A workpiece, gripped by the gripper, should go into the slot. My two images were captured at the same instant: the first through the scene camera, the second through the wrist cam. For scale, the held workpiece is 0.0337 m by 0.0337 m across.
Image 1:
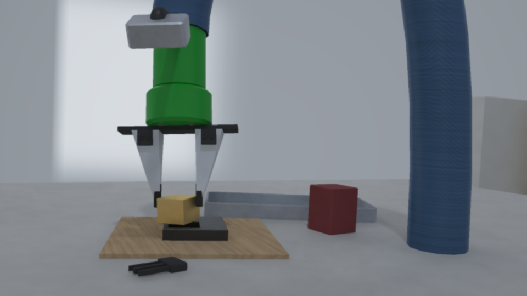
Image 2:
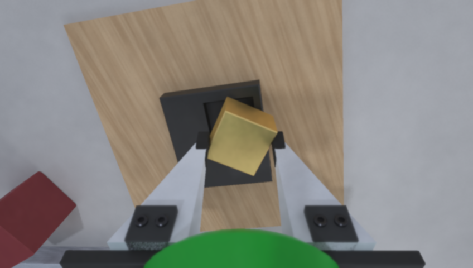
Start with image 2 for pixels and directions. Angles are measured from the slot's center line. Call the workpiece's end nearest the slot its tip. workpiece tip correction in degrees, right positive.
3.6

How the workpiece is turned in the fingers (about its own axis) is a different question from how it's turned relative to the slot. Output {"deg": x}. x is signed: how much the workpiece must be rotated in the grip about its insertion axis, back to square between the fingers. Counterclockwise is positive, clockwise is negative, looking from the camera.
{"deg": 24.1}

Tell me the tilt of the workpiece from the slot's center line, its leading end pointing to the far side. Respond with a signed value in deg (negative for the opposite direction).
1.2

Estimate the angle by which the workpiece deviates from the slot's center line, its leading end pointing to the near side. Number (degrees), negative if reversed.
-1.2

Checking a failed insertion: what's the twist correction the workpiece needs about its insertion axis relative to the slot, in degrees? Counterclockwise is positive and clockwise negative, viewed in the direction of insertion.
32.8°

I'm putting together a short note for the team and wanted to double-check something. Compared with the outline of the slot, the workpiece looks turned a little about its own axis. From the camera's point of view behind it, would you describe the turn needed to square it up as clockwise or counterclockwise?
Counterclockwise

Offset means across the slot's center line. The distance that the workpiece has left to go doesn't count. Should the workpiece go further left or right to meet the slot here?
left

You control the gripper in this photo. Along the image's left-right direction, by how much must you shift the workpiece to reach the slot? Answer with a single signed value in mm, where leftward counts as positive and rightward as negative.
+6 mm

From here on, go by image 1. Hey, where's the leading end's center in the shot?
(179, 221)

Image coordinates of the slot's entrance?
(184, 224)

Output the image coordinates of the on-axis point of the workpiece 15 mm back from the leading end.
(178, 208)

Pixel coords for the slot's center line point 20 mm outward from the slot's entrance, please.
(184, 206)

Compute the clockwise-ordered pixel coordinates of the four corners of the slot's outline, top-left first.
(168, 221), (199, 221), (200, 228), (167, 227)

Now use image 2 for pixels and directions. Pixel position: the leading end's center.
(240, 127)

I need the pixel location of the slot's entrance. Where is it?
(231, 122)

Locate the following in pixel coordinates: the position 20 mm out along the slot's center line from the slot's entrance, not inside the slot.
(229, 135)

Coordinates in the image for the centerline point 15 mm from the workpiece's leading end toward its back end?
(240, 136)

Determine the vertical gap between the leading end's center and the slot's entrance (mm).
3 mm

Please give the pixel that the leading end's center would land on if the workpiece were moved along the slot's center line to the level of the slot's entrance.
(240, 125)

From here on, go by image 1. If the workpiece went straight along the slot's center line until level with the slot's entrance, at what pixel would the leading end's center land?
(178, 224)

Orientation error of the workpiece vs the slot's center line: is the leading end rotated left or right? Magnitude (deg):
right, 3.8°
